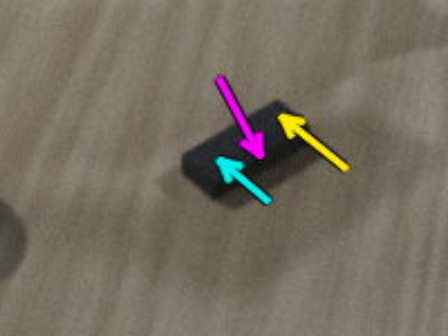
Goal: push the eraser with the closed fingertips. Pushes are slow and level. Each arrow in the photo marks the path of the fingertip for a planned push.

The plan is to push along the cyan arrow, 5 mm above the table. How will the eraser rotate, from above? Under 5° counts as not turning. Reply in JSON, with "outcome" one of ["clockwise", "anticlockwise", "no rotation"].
{"outcome": "clockwise"}
